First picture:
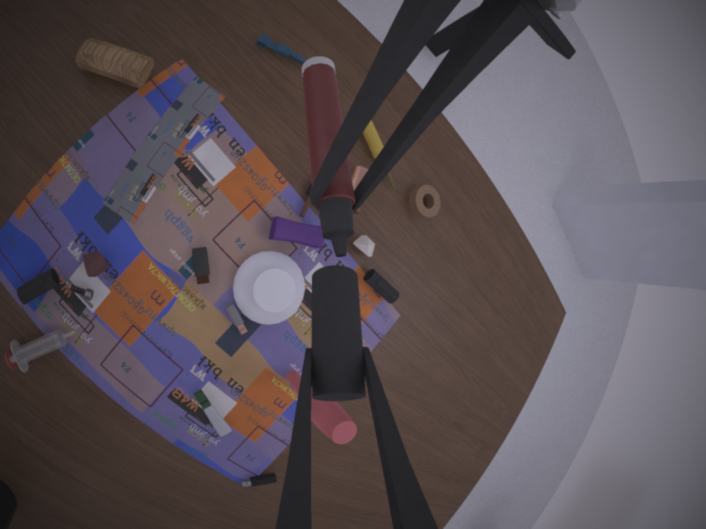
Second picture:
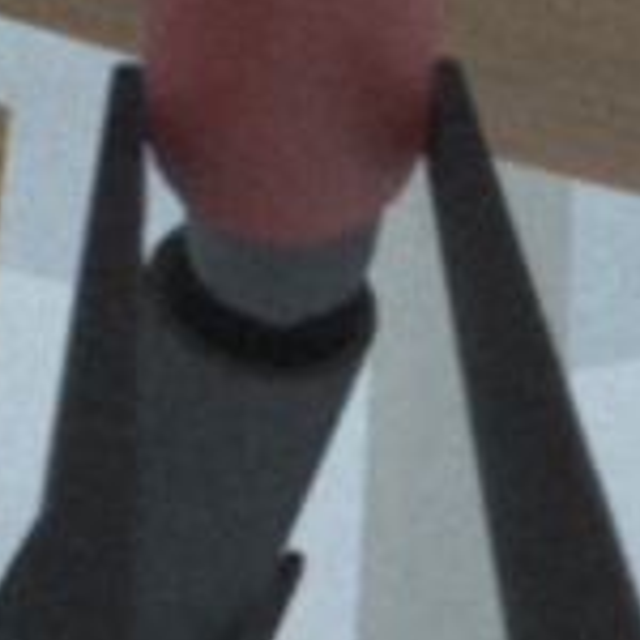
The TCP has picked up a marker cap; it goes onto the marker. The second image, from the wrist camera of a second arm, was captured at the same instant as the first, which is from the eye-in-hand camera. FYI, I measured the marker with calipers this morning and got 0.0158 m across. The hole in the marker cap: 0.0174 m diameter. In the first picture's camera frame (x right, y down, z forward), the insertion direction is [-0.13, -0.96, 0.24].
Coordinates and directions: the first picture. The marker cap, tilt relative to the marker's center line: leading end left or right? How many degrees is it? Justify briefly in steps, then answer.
Leading end at (334, 277)
50 mm back along its center line: (338, 390)
If it were straight, that would be at (349, 390)
The difference has a component of 9.2 px left
At about 2.47 px/mm, that's 9.2 / 2.47 = 3.7 mm
Its tail end leans asin(3.7 / 50) = 4° that way, so its leading end points right
Answer: 4° right
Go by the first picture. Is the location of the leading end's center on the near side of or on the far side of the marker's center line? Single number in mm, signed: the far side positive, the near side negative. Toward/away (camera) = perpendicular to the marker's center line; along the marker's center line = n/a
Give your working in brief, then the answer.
The first picture: leading end at (334, 277), marker at (341, 255)
The second picture: leading end at (263, 292), marker at (279, 301)
Let g be the gap along the axis, d the offset away from the first picture's camera, and s the offset to the right in the first picture
s ≈ -3.9 mm
In the first picture it looks 9.1 mm out along the axis: 0.96 g + 0.27 d = 9.1
In the second picture it looks -0.7 mm out along the axis: 0.5 g - 0.76 d + 0.42 s = -0.7
Solving: g = 8.3 mm, d = 4.2 mm
Answer: 4.2
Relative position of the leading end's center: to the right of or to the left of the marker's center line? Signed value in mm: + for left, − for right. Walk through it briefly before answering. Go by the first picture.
Leading end at (334, 277), marker at (341, 255)
Gap along the axis ≈ 8.2 mm
Pushed straight on, it lands at (332, 259)
Its miss has a component of 8.8 px left
Scale that way ≈ 2.26 px/mm
Offset = 8.8 / 2.26 = 3.9 mm
Answer: 3.9
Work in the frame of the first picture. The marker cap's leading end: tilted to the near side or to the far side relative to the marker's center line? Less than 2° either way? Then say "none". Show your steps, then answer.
If it were straight, the marker cap would be seen about 78° from end-on
It's seen about 60° from end-on
Its tail end leans 78 - 60 = 18° to the near side, so its leading end points to the far side
Answer: Far side
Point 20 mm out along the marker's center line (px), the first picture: (346, 300)
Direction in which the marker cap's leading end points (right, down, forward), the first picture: [-0.05, -0.85, 0.53]
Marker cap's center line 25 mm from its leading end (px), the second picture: (201, 467)
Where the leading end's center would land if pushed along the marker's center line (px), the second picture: (264, 242)
